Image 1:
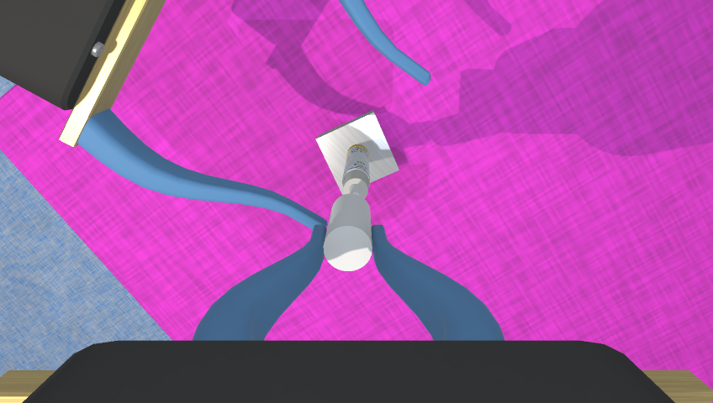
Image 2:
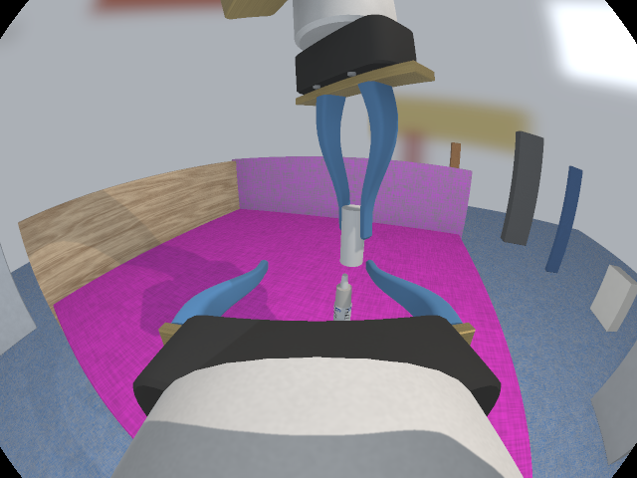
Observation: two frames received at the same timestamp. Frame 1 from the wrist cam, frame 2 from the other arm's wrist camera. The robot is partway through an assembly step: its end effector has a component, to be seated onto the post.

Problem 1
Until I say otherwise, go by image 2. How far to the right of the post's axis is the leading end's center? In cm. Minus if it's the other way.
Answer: 0.41
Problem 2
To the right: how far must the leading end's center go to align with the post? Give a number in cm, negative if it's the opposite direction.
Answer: -0.41
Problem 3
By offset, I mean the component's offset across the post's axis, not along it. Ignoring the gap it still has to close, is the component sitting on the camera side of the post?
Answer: No
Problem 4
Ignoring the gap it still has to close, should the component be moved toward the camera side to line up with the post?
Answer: Yes
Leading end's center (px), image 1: (350, 212)
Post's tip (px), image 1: (355, 196)
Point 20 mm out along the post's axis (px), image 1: (354, 209)
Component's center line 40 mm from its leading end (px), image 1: (347, 247)
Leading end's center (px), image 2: (351, 261)
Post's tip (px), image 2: (345, 274)
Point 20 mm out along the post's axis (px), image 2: (346, 250)
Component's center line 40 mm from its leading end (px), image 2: (354, 209)
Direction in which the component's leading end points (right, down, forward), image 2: [0.00, 0.92, 0.39]
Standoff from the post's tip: 1.07 cm
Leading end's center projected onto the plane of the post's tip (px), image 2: (350, 274)
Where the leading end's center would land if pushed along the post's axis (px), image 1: (351, 204)
